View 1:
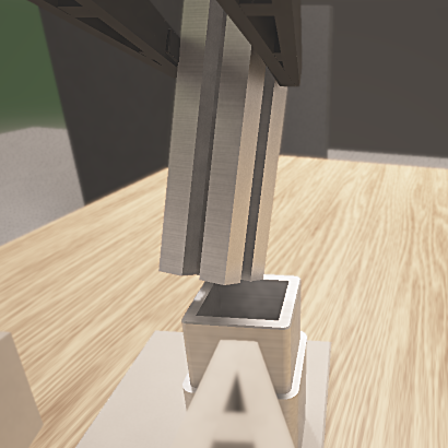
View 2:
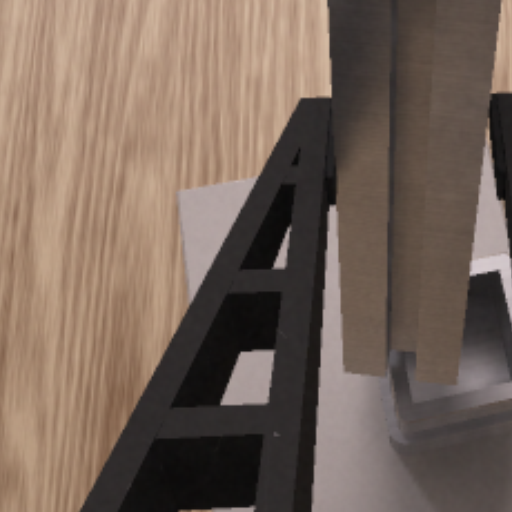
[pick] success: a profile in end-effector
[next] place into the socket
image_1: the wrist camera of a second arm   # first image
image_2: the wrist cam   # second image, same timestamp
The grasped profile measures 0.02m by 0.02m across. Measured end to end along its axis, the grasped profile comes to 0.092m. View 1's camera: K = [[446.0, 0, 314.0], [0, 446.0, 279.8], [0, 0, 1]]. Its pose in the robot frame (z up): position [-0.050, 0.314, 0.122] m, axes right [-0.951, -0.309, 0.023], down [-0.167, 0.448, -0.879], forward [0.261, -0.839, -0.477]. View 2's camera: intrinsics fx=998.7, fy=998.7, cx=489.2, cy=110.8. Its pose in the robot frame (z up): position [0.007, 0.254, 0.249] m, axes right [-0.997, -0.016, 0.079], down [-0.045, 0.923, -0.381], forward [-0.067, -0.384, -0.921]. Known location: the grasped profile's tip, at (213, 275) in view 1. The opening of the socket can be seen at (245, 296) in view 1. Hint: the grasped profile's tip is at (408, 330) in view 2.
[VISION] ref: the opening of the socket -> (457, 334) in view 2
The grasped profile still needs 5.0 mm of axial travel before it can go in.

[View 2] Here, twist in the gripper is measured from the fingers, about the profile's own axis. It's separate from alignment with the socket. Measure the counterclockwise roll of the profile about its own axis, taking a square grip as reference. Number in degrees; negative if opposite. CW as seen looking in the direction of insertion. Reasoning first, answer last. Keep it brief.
Across its tip, its midline runs from (353, 323) to (462, 336)
Square in the fingers, that would run from (352, 331) to (462, 329)
So it's rolled about 9° clockwise
Answer: -9
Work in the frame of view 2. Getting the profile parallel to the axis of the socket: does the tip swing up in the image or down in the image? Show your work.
Tip at (408, 330)
50 mm back along its center line: (416, 145)
If it were straight, that would be at (409, 264)
The difference has a component of 126.0 px up in the image
At about 6.77 px/mm, that's 126.0 / 6.77 = 18.6 mm
Its tail end leans asin(18.6 / 50) = 22° that way, so its tip points down in the image
Answer: Up
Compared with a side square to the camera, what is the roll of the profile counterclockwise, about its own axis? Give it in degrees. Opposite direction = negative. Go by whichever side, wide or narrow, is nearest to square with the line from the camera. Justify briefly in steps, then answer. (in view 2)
Across its tip, its midline runs from (353, 323) to (462, 336)
Square to the camera, that would run from (353, 328) to (462, 331)
So it's rolled about 6° clockwise
Answer: -6
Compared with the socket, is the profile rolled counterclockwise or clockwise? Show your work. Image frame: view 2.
Across its tip, its midline runs from (353, 323) to (462, 336)
Matched to the socket, that would run from (353, 339) to (461, 320)
So it's rolled about 19° clockwise
Answer: Clockwise
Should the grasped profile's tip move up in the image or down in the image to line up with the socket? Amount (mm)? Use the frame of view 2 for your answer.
0.1 mm up
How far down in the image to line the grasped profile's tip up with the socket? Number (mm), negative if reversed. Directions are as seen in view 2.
-0.1
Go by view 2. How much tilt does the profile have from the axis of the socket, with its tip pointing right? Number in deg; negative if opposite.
0
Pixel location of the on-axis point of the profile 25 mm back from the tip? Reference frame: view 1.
(223, 182)
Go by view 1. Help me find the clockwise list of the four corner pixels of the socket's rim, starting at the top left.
(218, 276), (289, 280), (278, 320), (195, 315)
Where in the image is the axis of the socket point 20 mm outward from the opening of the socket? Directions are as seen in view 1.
(241, 227)
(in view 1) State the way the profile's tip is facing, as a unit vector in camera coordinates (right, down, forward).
[-0.14, 0.98, 0.13]
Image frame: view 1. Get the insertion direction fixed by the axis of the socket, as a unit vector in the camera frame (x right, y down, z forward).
[-0.02, 0.88, 0.48]
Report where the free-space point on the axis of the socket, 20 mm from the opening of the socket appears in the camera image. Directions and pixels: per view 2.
(463, 314)
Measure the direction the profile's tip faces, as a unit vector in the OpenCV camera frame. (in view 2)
[-0.08, 0.70, 0.71]
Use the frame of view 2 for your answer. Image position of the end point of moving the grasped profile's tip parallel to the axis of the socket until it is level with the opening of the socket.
(408, 334)
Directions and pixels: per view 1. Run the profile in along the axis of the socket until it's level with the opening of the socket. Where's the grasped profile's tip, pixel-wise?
(215, 291)
